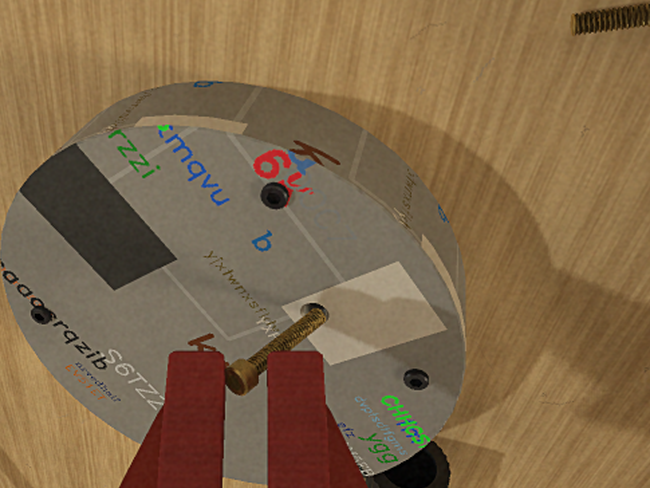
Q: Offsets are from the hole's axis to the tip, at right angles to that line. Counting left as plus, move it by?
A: 1 mm
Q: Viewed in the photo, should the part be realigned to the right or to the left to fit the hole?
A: Left
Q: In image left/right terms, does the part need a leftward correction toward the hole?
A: Yes
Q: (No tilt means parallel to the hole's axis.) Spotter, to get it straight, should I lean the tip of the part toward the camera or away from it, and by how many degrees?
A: Toward the camera, 4°
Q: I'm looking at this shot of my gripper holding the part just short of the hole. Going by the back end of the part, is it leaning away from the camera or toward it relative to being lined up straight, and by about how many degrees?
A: Toward the camera, 4°
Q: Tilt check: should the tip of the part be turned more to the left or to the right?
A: left
